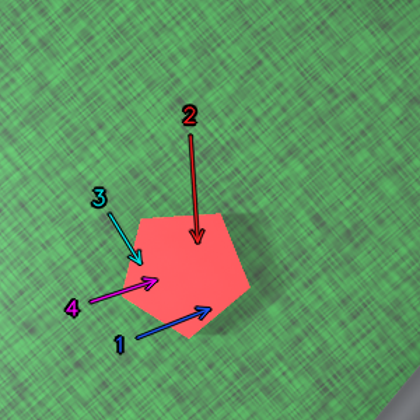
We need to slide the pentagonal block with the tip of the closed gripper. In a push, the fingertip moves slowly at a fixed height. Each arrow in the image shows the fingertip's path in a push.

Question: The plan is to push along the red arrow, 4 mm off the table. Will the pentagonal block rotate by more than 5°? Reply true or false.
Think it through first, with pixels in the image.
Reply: The push goes from (190, 135) to (197, 242).
In the image, it goes mostly down.
The center of mass is at (183, 270).
The push's line passes right of the center of mass.
Pushing down, right of the center of mass, turns it clockwise.
Answer: true
